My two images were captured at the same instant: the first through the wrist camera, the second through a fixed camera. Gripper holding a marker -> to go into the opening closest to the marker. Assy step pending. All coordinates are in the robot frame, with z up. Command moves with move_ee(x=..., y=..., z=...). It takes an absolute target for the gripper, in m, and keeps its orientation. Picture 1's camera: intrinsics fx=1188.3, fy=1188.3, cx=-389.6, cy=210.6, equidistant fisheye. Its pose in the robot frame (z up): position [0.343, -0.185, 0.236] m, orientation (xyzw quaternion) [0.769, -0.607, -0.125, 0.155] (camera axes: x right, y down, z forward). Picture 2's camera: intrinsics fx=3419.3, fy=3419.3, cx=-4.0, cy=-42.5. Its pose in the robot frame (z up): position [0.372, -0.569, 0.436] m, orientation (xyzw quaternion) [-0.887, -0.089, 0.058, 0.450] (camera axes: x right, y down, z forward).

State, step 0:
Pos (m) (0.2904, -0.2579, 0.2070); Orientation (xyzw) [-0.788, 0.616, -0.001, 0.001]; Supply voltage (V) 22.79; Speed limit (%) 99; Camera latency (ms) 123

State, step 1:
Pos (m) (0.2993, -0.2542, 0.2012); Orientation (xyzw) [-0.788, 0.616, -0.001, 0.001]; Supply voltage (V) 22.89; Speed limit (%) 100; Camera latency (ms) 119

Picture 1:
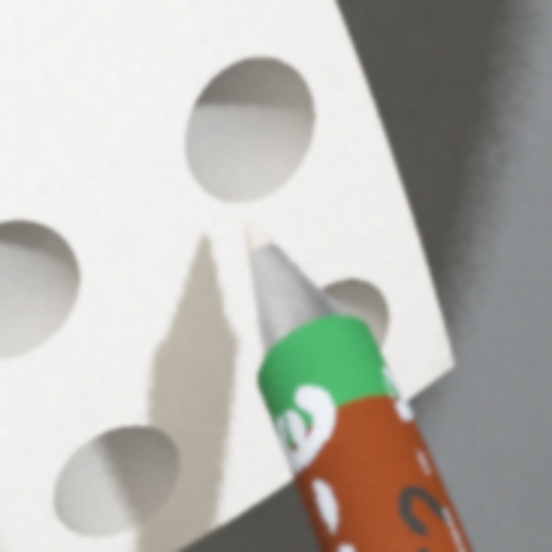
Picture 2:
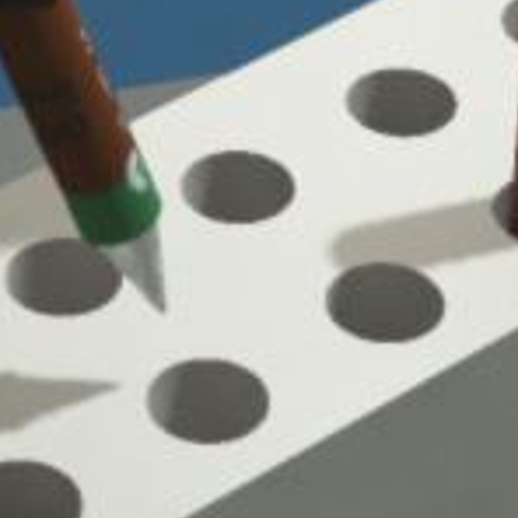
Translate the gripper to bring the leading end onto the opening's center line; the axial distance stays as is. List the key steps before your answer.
Now at (0.2993, -0.2542, 0.2012)
Move by (0.0064, -0.0037, 0.0000)
x: 0.2993 + 0.0064 = 0.3057
y: -0.2542 - 0.0037 = -0.2579
z: 0.2012 + 0.0000 = 0.2012
Answer: move_ee(x=0.3057, y=-0.2579, z=0.2012)

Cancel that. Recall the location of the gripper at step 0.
(0.2904, -0.2579, 0.2070)

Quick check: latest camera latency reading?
119 ms
